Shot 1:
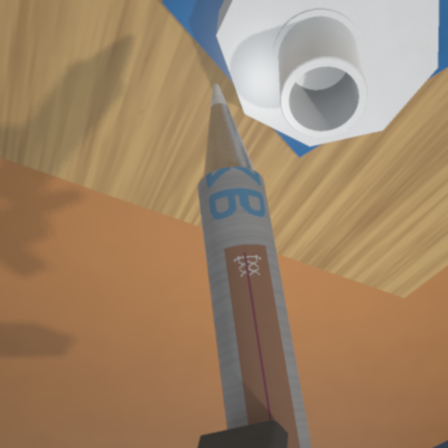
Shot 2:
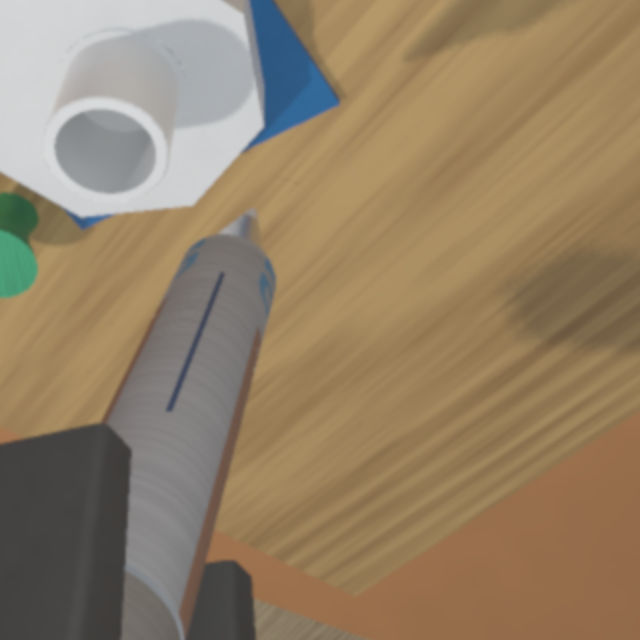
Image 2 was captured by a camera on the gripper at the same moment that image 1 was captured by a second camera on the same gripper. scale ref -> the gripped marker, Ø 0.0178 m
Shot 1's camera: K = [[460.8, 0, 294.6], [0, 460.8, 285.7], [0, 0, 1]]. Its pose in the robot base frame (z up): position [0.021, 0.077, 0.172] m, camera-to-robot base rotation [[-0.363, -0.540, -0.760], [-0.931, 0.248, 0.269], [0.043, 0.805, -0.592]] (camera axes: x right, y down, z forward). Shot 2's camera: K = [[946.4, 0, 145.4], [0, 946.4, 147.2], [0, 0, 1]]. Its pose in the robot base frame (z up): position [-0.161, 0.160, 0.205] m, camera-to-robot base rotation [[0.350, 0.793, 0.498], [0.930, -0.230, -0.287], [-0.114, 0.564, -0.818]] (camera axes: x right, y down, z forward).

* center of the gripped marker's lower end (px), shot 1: (216, 86)
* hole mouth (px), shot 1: (323, 100)
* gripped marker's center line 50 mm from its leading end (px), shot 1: (239, 238)
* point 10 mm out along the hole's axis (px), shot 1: (326, 119)
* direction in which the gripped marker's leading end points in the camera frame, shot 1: [-0.18, -0.93, 0.33]
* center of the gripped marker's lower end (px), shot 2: (252, 212)
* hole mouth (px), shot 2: (105, 152)
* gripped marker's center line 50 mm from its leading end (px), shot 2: (211, 319)
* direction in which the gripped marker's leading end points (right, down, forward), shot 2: [0.24, -0.29, 0.93]
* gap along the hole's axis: 5.4 mm
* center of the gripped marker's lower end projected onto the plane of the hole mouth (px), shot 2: (252, 196)
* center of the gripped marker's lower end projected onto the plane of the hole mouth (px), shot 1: (217, 76)

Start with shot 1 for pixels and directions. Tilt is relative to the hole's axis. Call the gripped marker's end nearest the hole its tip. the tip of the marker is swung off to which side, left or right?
left

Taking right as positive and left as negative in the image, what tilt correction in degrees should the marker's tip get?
8°

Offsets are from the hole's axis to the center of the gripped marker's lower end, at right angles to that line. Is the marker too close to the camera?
Yes.

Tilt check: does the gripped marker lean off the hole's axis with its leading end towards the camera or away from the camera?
towards

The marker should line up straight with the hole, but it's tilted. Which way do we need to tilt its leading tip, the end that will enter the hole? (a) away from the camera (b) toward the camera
a

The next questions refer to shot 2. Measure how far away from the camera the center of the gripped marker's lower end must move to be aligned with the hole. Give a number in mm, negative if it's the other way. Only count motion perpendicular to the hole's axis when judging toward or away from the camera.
-6.1

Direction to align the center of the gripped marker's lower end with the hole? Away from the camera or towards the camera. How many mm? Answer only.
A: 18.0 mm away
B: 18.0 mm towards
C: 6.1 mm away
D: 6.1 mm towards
D
